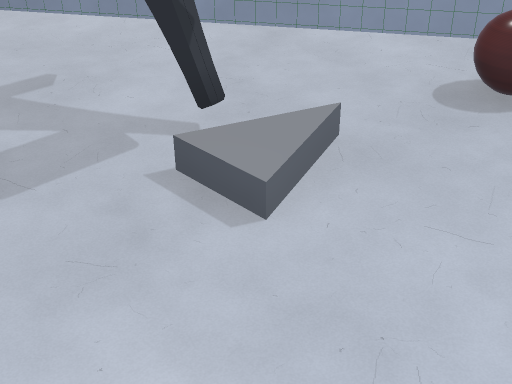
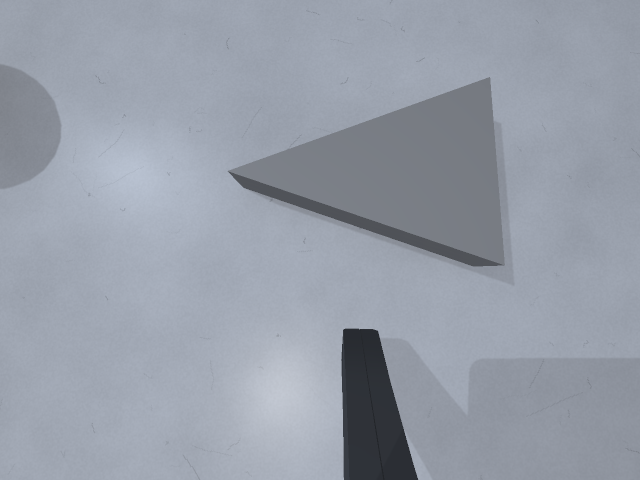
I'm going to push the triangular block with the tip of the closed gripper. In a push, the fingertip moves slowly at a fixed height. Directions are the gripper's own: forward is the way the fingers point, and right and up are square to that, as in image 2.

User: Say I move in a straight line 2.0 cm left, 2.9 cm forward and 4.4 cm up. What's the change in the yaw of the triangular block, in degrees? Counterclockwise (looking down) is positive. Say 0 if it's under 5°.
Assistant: -22

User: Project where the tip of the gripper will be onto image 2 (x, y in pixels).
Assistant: [292, 157]

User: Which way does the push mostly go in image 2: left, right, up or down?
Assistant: up

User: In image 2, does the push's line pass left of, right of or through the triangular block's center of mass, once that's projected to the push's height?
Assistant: Left of it
